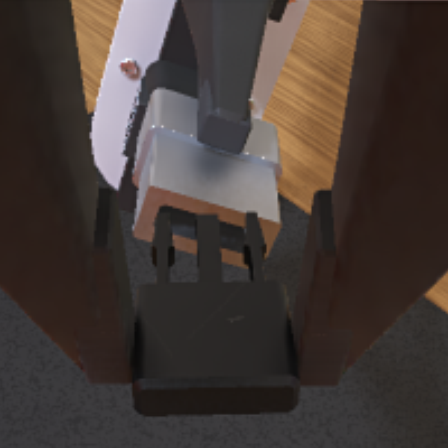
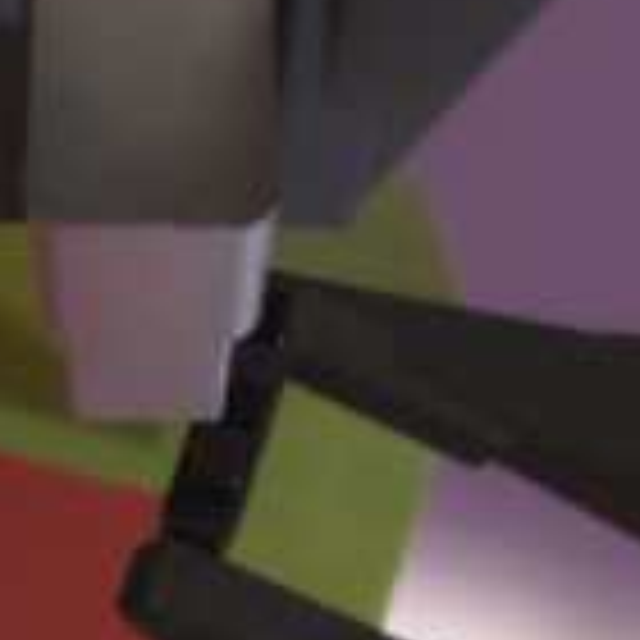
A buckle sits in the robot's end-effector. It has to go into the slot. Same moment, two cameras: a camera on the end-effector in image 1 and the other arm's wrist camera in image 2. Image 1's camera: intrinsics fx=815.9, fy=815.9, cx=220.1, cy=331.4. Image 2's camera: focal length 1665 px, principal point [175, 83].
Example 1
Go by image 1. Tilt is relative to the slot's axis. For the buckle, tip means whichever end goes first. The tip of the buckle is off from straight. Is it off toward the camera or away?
toward
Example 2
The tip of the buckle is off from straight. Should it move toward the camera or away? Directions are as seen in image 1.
away
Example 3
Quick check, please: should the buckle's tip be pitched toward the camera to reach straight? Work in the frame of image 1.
No
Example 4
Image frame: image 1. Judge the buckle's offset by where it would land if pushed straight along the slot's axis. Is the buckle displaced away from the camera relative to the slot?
No
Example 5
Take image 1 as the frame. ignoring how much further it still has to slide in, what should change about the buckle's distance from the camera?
make it farther
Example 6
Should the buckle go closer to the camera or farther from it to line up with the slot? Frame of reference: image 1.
Farther
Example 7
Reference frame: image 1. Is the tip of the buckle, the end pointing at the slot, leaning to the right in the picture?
No
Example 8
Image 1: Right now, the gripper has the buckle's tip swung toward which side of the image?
Left
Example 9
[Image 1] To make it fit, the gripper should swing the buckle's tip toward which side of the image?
Right
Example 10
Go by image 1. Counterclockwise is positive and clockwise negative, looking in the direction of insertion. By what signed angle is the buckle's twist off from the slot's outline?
+19°
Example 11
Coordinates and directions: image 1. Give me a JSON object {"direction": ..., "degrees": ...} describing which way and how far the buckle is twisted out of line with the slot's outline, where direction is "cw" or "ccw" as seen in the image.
{"direction": "ccw", "degrees": 19}
